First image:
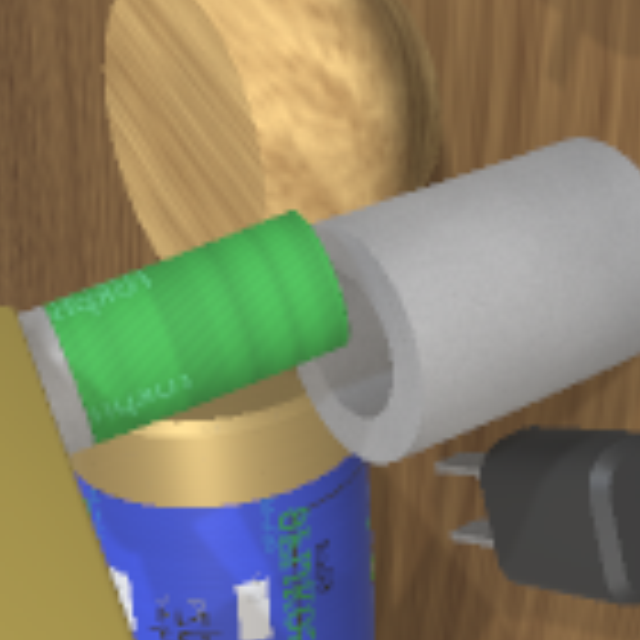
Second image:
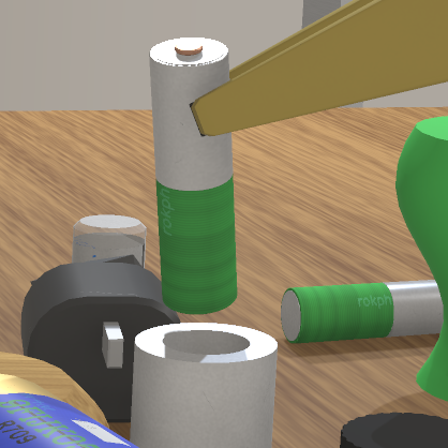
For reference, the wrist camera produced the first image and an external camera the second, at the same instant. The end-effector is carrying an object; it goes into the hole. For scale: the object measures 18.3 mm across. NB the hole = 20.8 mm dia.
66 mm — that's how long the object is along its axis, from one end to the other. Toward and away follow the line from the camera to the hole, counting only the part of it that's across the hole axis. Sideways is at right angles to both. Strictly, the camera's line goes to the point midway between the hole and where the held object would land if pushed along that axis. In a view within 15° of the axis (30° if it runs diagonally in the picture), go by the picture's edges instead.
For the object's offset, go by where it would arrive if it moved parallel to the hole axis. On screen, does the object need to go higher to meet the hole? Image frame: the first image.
No
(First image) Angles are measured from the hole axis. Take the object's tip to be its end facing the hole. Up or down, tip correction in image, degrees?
Down 3°
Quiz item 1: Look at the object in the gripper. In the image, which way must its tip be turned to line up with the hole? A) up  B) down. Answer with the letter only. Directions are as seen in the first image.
B
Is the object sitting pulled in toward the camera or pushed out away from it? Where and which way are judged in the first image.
Pulled in toward the camera, 11 mm.
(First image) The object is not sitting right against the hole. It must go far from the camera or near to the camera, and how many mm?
Far from the camera, by 11 mm.
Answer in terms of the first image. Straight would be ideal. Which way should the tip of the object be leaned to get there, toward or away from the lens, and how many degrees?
Away from the lens, 15°
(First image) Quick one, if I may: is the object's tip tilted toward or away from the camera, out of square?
Toward
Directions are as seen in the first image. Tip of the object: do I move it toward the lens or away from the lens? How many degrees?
Away from the lens, 15°
